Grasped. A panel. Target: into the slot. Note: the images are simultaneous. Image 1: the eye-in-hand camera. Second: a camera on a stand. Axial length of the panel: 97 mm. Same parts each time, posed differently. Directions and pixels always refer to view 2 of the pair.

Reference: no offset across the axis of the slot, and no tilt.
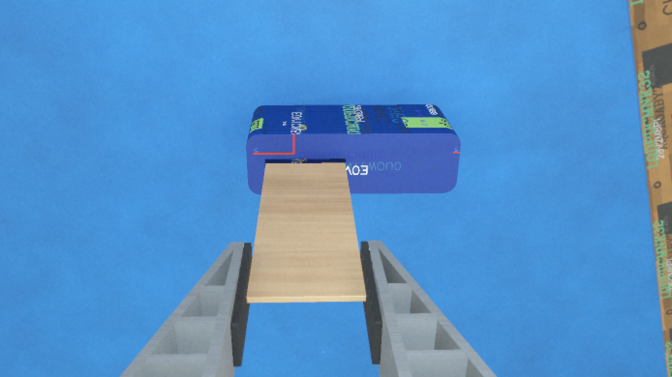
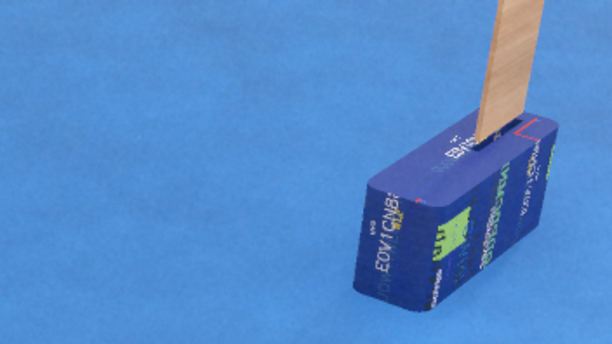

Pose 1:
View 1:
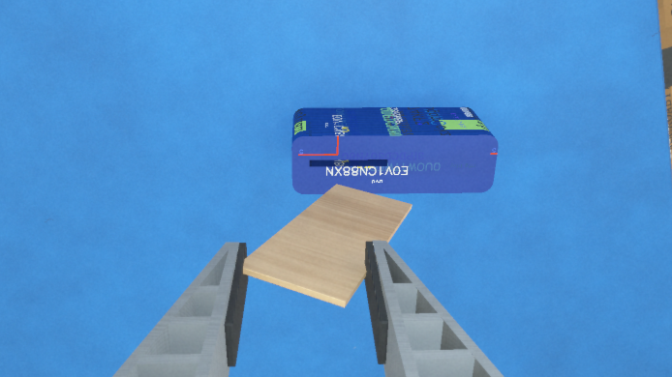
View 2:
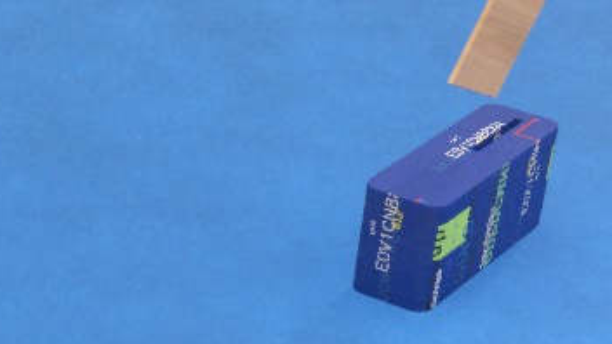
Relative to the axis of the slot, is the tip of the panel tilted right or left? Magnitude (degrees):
Left, 17°

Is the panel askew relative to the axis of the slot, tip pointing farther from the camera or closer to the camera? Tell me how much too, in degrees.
Closer, 17°

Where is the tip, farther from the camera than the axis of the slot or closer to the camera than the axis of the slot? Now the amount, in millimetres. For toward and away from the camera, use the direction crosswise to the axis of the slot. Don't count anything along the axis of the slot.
Closer, 6.3 mm

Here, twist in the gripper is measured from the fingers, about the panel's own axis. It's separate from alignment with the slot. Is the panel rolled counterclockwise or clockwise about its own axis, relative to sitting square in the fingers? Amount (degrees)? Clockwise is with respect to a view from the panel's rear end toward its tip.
Clockwise, 9°

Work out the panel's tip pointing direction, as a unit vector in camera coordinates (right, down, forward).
[-0.39, 0.85, 0.36]

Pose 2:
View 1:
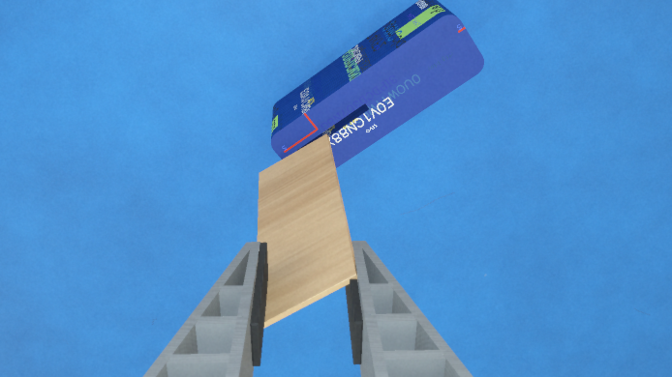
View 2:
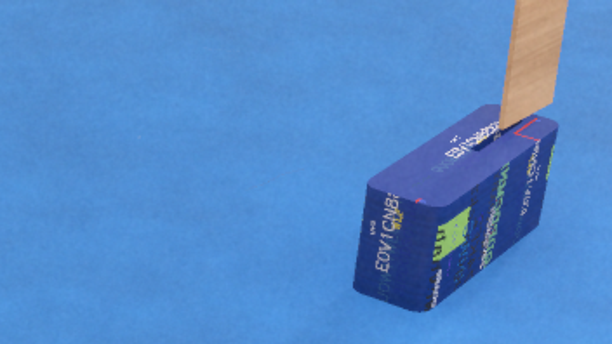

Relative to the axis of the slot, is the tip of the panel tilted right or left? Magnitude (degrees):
Right, 2°

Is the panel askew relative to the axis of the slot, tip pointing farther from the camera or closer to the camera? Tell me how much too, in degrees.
Closer, 1°

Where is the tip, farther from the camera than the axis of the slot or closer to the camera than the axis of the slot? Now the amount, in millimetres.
Farther, 19.2 mm

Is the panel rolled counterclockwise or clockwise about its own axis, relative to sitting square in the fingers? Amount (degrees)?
Counterclockwise, 31°

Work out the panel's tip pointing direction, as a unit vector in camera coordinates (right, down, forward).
[0.01, 0.83, 0.55]

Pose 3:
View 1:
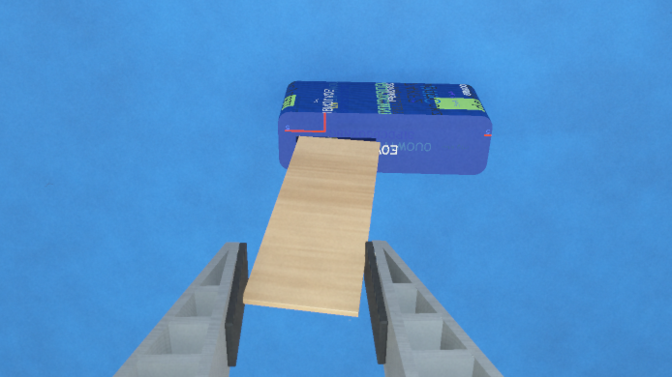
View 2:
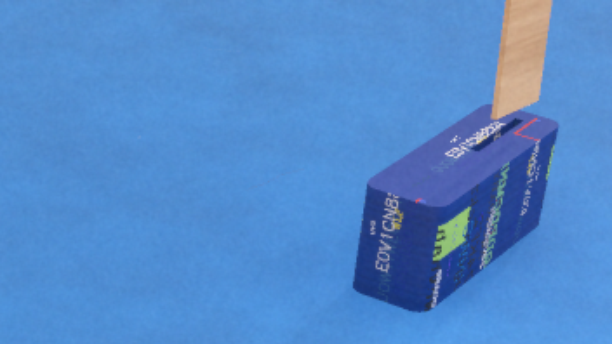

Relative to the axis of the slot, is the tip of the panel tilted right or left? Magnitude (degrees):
Right, 3°

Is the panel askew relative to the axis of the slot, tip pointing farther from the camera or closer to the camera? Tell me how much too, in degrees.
Closer, 8°

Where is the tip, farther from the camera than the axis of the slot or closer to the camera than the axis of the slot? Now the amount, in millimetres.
Closer, 3.7 mm

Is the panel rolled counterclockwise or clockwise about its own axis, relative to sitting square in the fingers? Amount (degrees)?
Counterclockwise, 1°

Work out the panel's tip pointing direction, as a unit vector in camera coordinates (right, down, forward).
[-0.01, 0.89, 0.45]

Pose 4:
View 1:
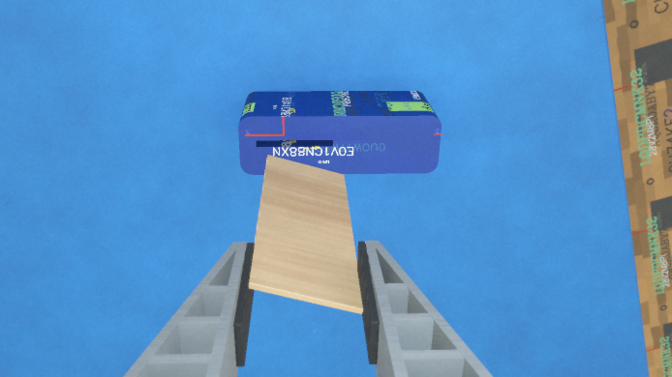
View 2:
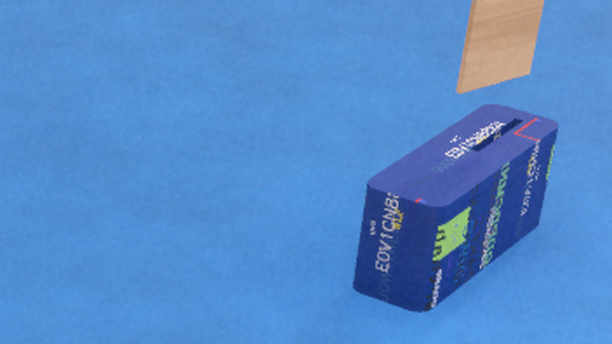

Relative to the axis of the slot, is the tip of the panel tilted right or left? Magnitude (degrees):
0°

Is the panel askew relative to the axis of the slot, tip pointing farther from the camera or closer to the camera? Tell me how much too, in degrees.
0°

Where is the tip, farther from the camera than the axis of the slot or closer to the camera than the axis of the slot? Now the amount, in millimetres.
Closer, 3.8 mm

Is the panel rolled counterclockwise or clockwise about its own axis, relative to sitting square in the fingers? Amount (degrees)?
Clockwise, 17°

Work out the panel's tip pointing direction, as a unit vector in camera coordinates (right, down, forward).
[-0.03, 0.82, 0.58]
